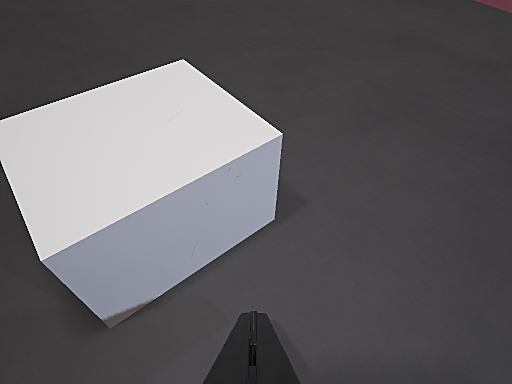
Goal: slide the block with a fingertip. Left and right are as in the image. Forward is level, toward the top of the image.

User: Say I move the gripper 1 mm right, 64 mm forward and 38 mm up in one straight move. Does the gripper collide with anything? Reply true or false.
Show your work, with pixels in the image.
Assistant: Path of the gripper's tip: [253, 320] to [257, 104]
Height above the table: 9 mm to 47 mm
After 42 mm, a finger hits the block at [244, 183].
Answer: true
